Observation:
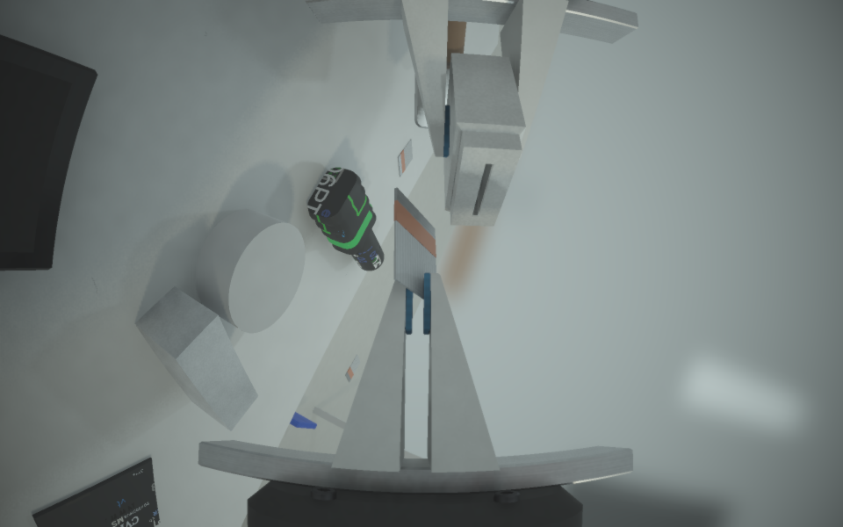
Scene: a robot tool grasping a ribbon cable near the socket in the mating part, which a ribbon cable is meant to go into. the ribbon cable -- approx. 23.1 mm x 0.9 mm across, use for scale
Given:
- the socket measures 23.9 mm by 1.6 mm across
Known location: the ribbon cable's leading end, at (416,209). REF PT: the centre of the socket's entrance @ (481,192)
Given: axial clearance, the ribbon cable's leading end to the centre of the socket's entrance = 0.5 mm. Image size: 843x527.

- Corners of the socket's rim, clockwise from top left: (485,164), (492,164), (477,215), (472,215)
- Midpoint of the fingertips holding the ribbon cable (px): (418,275)
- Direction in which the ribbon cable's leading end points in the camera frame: [-0.03, -0.90, 0.44]
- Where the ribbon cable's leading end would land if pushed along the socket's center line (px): (416,208)
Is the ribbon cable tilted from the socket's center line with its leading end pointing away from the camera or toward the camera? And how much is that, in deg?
3° away
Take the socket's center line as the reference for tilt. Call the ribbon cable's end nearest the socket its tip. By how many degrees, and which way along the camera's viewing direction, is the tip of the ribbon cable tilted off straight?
3° away from the camera
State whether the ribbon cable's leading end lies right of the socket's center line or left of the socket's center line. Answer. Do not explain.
Left
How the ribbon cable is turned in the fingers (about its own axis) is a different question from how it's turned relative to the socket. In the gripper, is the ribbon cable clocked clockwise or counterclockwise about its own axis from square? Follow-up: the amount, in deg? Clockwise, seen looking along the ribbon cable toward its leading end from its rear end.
27° counterclockwise
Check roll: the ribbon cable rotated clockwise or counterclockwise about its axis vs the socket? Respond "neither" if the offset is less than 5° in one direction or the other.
Counterclockwise
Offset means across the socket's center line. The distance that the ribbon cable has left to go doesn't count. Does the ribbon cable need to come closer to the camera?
Yes.
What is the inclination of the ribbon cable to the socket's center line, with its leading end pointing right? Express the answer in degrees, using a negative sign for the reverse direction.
-2
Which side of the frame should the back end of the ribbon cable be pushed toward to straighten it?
Left
